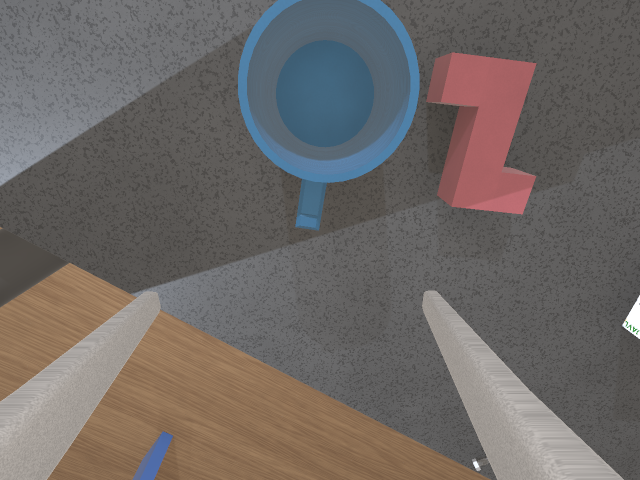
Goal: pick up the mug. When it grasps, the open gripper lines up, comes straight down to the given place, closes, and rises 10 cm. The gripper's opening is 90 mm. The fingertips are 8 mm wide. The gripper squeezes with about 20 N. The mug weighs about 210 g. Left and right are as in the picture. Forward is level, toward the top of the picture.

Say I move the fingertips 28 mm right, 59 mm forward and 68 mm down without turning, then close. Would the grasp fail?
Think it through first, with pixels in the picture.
Open fingertips: [261, 110] and [455, 109]
Their height above the table: 75 mm
Way in: a finger hits the mug at [249, 102].
Answer: Yes
